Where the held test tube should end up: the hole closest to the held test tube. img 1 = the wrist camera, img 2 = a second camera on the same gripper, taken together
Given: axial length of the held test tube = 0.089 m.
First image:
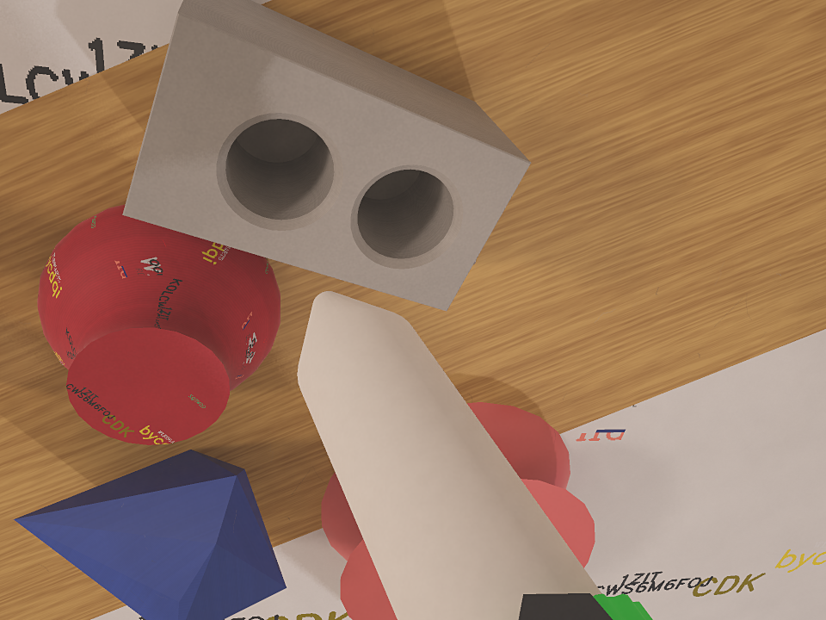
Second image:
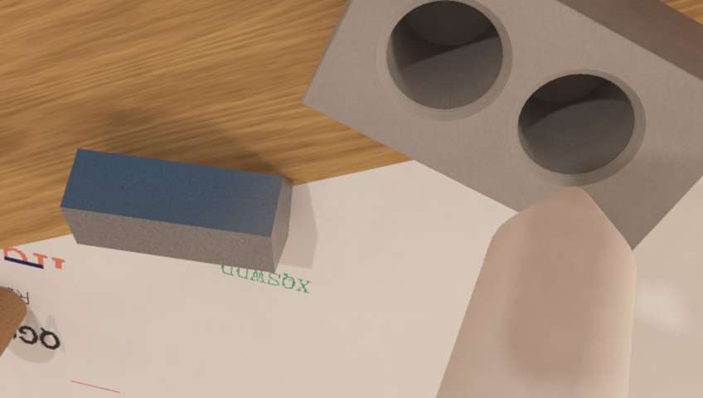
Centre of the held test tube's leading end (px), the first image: (326, 303)
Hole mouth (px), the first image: (281, 174)
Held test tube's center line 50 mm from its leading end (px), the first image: (435, 498)
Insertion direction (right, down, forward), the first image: [-0.20, -0.56, 0.81]
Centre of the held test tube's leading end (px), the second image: (573, 200)
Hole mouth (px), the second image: (576, 130)
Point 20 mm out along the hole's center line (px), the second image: (585, 178)
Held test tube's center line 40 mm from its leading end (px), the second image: (539, 361)
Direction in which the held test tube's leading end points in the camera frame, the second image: [0.34, -0.51, 0.79]
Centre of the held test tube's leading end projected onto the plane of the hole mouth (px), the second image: (554, 91)
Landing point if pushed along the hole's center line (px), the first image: (310, 207)
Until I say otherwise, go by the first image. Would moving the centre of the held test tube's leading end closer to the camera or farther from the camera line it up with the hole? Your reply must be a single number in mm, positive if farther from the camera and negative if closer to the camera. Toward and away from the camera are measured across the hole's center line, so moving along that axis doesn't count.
-9
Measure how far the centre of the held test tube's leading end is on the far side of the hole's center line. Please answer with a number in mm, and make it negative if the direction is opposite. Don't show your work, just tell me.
9
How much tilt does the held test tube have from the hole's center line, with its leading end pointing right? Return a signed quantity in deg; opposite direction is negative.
-11
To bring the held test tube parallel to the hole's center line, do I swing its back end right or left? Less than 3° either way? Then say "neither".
Left
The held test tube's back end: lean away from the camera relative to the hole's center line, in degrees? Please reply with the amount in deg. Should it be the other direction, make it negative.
1
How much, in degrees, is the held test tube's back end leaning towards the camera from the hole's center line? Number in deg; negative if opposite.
-1
